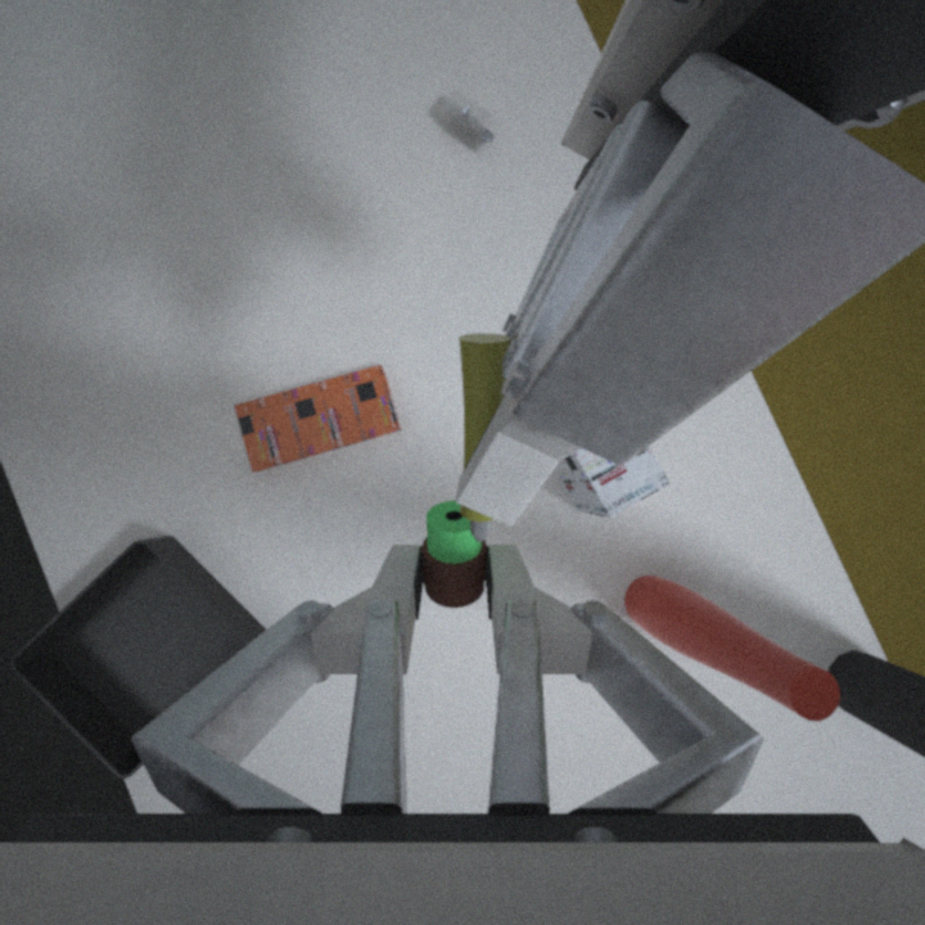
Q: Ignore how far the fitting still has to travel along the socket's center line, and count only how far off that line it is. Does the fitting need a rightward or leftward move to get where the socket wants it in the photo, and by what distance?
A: Leftward, 6.3 mm
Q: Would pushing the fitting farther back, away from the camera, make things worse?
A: No
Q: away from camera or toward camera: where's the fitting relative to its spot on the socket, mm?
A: toward camera, 11.3 mm
